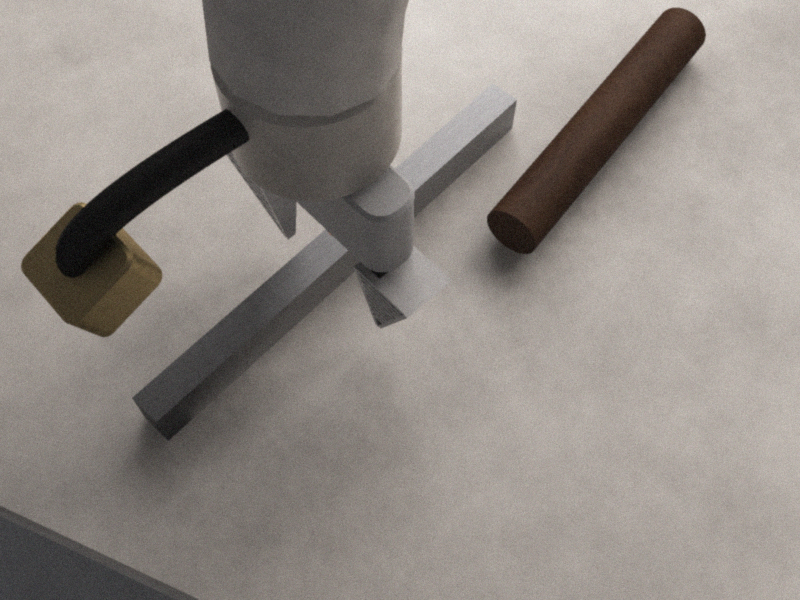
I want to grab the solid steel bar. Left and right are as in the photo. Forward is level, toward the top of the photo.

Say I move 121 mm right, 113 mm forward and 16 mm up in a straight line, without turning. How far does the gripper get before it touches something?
About 82 mm
